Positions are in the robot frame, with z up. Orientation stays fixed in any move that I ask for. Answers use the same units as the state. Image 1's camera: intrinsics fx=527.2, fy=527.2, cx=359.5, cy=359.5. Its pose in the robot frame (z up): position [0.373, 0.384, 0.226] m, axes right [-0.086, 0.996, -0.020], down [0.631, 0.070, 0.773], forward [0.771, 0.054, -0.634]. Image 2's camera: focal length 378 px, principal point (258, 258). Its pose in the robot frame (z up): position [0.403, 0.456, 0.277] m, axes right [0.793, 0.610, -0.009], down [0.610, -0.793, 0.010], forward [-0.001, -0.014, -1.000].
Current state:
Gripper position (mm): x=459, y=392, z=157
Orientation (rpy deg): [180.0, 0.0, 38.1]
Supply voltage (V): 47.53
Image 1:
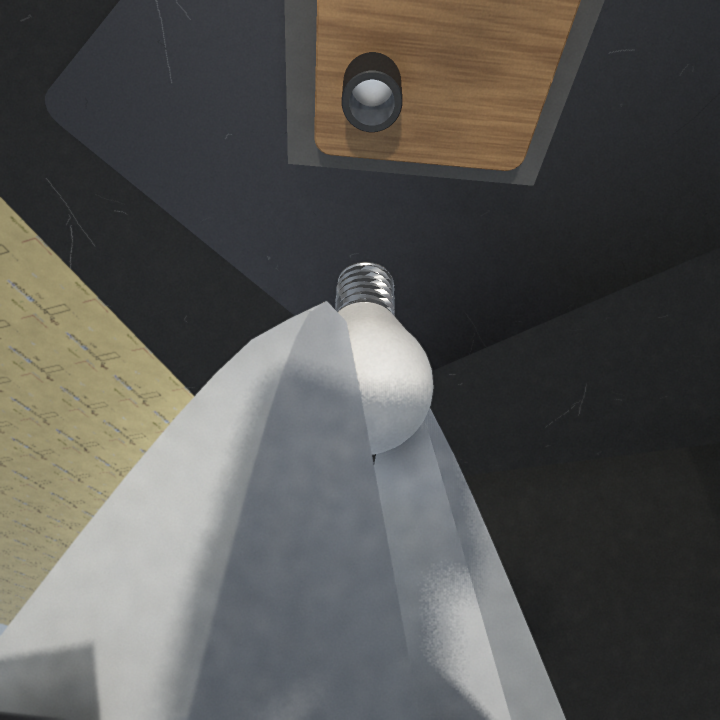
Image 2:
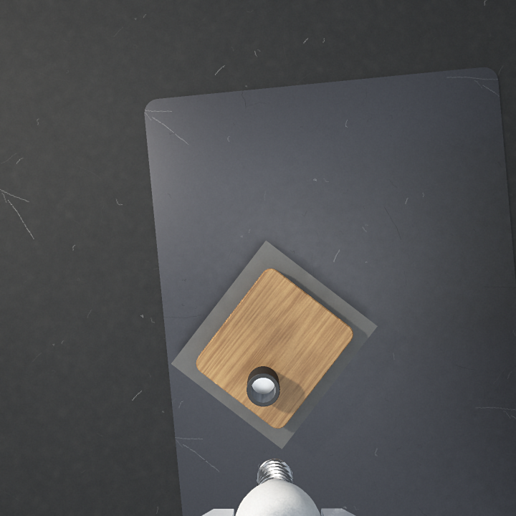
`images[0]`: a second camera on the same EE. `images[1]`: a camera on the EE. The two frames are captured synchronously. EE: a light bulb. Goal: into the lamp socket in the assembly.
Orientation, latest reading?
[180.0, 0.0, 38.1]
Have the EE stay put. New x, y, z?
x=459, y=392, z=157
